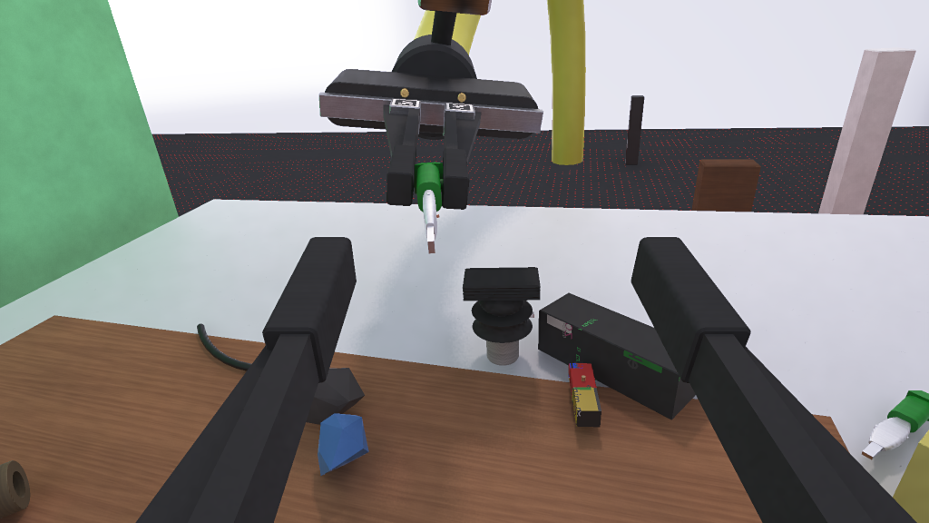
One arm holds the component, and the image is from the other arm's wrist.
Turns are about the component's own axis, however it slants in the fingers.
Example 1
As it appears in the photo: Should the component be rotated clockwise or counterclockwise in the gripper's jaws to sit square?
Clockwise
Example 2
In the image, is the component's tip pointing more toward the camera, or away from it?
Toward
